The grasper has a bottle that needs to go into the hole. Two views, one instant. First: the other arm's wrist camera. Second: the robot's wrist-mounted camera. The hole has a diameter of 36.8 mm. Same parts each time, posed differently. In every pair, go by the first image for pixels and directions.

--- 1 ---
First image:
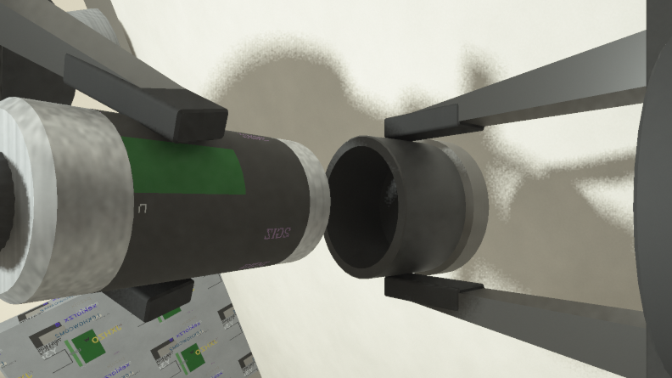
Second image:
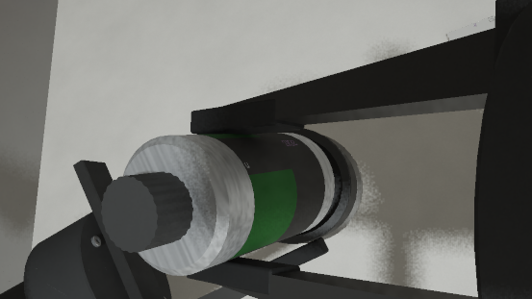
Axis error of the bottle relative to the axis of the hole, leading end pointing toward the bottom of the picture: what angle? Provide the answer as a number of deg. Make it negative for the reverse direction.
-0.4

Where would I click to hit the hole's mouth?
[357, 207]

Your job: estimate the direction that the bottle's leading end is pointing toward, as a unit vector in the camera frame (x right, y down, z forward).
[0.51, -0.01, 0.86]

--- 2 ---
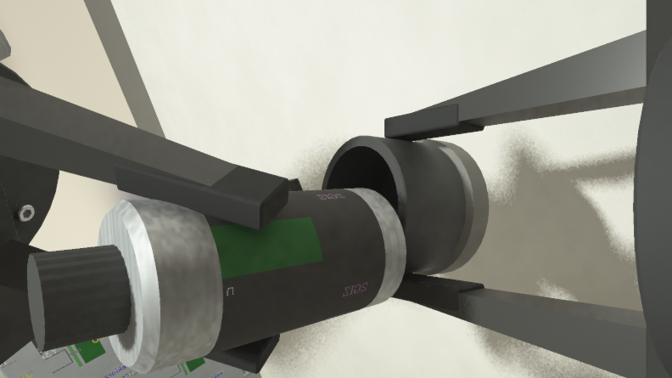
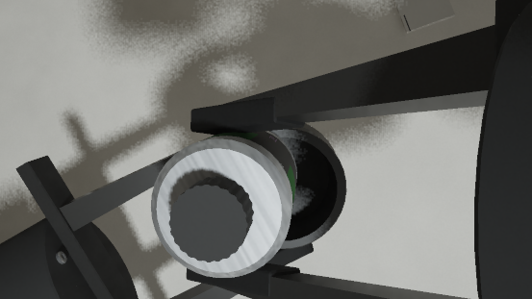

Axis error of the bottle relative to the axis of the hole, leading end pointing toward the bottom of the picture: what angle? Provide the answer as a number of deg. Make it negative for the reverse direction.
-4.0

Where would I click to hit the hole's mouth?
[357, 207]

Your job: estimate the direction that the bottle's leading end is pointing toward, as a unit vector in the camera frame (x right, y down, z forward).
[0.69, -0.07, 0.72]

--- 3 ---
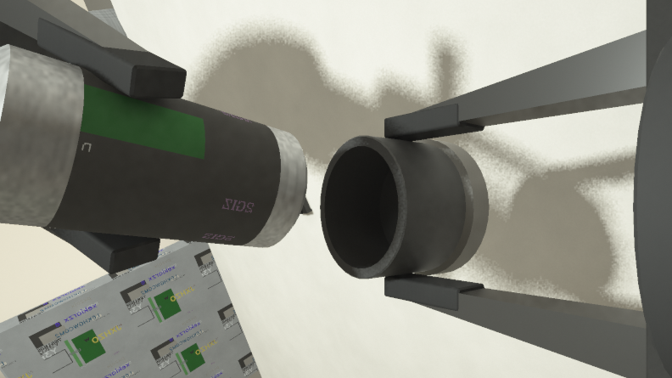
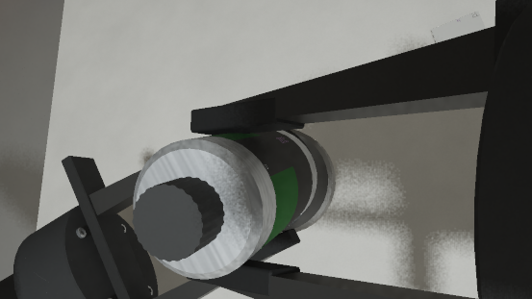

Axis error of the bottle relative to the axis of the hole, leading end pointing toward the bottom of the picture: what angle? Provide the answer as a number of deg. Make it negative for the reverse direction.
+8.7

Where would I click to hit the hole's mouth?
[357, 207]

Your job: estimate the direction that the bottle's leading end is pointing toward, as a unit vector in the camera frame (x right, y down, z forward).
[0.67, 0.15, 0.73]

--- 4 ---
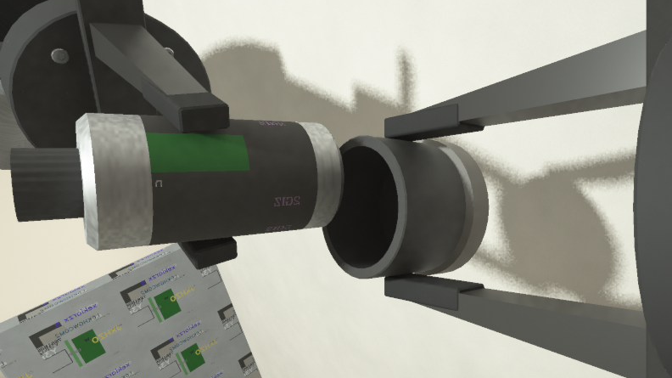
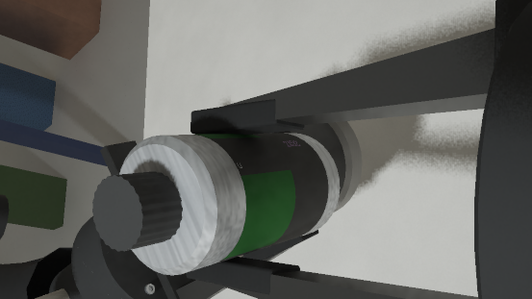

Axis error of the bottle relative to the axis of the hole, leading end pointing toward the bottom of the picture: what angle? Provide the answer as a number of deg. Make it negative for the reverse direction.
-4.3

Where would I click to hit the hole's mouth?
[357, 207]

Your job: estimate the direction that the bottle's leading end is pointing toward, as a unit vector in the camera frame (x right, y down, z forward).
[0.80, -0.07, 0.60]
